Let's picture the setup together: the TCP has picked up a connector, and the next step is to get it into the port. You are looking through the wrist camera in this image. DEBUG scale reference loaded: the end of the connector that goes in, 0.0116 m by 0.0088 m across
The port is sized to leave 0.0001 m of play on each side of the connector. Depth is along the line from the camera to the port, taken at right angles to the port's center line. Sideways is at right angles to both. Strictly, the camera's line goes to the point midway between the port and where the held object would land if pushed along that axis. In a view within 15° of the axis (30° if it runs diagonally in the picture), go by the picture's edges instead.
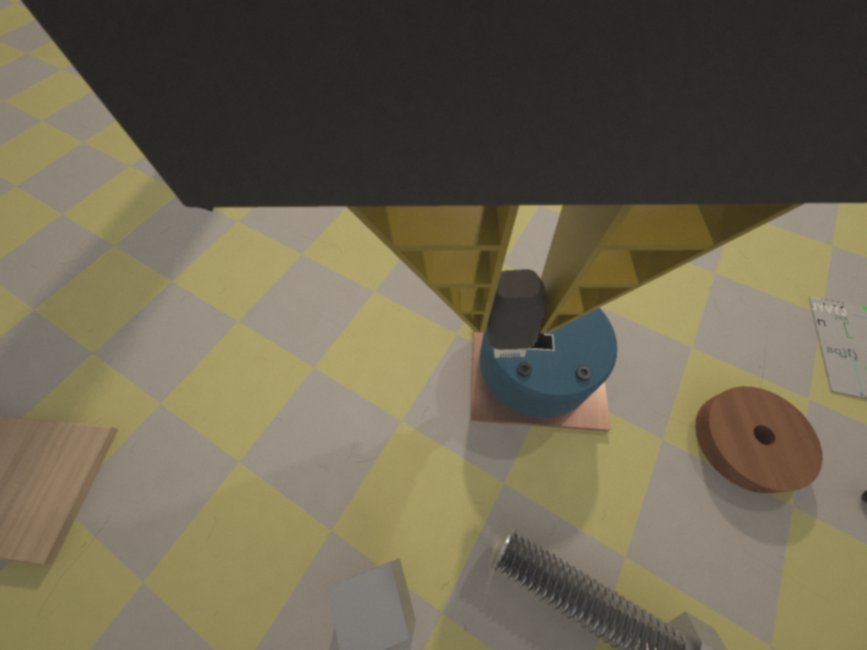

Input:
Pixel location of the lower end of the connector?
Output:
[509, 349]
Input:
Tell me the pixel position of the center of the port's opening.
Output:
[538, 341]
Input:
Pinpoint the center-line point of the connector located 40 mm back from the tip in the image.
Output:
[516, 295]
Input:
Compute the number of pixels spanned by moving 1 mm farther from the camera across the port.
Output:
2.1
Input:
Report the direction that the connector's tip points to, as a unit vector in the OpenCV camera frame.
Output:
[0.12, 0.47, 0.87]
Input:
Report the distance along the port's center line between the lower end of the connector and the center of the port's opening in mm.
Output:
8 mm
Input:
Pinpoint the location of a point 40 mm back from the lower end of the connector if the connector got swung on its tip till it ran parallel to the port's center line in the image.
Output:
[527, 294]
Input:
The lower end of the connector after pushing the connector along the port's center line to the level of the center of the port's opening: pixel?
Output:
[506, 357]
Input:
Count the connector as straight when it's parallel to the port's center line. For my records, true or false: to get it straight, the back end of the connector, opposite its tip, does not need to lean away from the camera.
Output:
False
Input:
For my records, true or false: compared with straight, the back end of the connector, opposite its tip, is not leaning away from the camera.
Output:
True
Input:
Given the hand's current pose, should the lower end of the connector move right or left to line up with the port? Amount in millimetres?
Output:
right, 10 mm
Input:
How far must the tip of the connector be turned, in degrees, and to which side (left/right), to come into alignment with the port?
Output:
5 degrees, left
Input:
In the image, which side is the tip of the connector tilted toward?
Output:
Right
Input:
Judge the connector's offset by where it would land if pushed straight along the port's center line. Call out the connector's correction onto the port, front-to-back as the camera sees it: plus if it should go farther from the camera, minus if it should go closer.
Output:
+13 mm
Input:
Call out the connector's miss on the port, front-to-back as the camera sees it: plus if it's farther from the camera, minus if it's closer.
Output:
-13 mm
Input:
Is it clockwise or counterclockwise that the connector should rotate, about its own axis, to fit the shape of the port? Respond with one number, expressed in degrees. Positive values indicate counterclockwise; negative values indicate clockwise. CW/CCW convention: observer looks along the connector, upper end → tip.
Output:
-4
